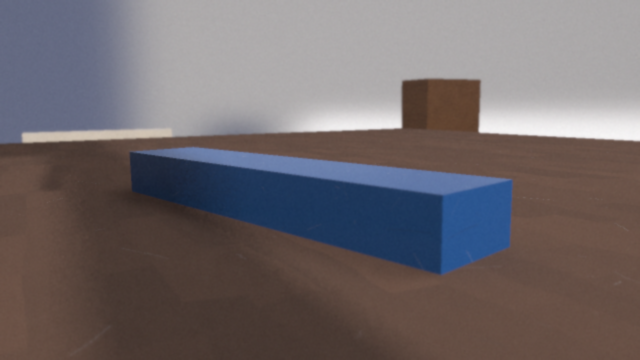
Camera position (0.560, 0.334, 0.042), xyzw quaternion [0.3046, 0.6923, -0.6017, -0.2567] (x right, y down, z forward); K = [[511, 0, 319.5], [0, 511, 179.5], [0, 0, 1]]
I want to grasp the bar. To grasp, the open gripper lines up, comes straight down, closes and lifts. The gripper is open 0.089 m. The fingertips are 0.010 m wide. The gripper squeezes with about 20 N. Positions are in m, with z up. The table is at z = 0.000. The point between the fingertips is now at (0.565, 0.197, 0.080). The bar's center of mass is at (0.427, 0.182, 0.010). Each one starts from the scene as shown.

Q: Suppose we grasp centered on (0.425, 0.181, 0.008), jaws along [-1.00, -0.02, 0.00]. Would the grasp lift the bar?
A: Yes.

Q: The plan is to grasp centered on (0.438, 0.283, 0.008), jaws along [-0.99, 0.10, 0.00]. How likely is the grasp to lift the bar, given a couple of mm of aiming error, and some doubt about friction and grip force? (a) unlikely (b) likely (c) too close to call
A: a

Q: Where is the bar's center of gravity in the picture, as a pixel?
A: (270, 187)

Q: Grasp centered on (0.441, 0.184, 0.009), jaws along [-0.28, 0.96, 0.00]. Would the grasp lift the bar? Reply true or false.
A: false

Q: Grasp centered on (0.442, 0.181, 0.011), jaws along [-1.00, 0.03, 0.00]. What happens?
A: It's held firmly, and lifts cleanly.

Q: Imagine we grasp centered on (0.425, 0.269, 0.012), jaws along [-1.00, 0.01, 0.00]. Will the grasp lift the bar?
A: Yes.

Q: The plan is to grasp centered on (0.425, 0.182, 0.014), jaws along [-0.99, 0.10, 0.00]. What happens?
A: It's held firmly, and lifts cleanly.

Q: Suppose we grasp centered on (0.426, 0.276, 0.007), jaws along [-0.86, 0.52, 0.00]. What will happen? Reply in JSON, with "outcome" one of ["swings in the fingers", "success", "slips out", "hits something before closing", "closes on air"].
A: {"outcome": "slips out"}

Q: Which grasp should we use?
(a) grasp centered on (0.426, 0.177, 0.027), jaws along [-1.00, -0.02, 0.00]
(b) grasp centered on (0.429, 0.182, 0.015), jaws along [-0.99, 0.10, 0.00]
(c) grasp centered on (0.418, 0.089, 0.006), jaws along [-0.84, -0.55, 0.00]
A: (b)

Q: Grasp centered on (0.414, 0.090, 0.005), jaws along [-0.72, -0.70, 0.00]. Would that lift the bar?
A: No.
